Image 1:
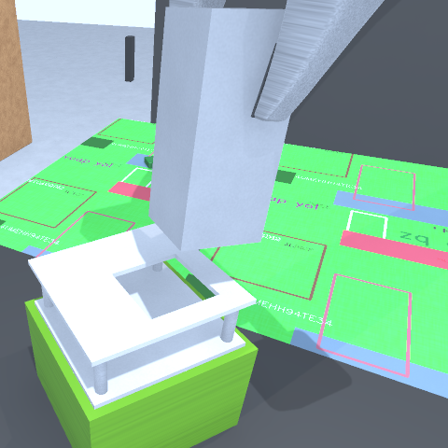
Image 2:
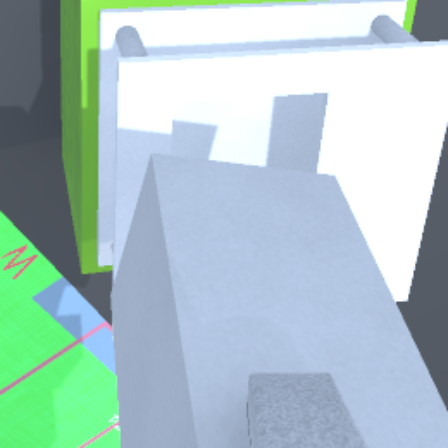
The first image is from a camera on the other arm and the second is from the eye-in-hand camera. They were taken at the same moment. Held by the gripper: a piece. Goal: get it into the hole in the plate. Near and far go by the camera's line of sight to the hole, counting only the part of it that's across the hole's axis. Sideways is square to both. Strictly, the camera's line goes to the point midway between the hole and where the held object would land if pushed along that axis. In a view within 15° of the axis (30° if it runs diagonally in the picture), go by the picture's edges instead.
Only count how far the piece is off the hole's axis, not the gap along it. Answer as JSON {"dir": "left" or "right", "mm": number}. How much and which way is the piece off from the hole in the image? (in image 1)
{"dir": "right", "mm": 12.0}

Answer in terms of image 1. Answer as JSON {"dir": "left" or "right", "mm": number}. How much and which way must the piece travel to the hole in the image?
{"dir": "left", "mm": 12.0}

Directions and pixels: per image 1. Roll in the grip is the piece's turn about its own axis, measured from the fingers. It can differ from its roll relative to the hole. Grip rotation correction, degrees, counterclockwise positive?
+13°

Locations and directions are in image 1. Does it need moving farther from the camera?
No.

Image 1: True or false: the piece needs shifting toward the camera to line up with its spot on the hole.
True

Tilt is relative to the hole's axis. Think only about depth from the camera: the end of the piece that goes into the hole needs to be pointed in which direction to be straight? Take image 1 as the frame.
Away from the camera

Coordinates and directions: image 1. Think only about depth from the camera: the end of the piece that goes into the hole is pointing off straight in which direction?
Toward the camera

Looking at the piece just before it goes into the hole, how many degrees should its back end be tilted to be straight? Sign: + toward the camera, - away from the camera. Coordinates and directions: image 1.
+7°

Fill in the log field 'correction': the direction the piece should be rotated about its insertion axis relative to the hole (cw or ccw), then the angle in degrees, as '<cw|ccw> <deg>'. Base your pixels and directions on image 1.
ccw 10

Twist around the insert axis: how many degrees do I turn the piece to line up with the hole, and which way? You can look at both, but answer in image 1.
10°, counterclockwise

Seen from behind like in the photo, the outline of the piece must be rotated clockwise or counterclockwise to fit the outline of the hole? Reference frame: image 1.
counterclockwise
